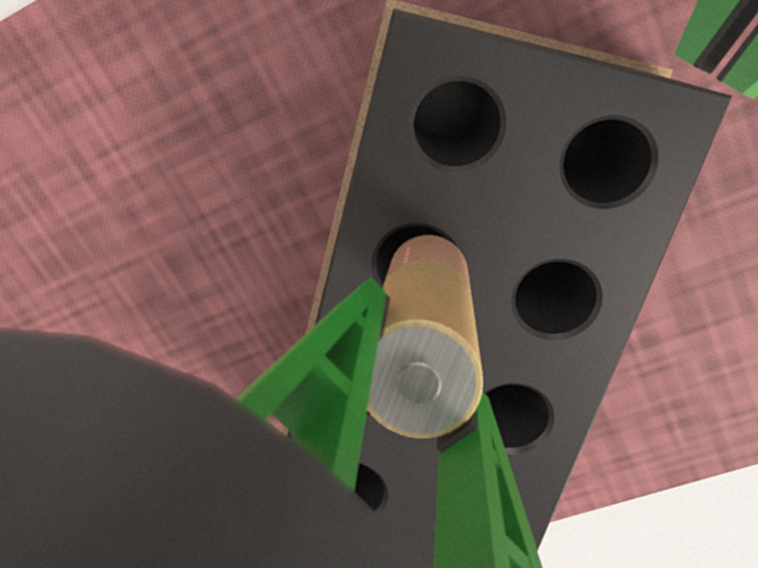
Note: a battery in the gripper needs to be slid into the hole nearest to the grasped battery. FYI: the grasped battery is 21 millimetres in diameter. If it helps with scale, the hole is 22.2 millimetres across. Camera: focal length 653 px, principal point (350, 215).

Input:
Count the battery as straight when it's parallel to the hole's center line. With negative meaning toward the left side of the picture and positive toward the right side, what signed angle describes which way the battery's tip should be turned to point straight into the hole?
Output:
-3.3°
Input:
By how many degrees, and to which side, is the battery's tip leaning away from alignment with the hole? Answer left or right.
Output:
3.3 degrees, right
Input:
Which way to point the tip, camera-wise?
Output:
Toward the camera.
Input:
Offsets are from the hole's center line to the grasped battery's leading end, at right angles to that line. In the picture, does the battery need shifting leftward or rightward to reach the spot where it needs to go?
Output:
It needs shifting leftward.
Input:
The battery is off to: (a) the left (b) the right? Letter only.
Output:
b
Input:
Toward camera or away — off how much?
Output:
1.4 mm away from the camera.
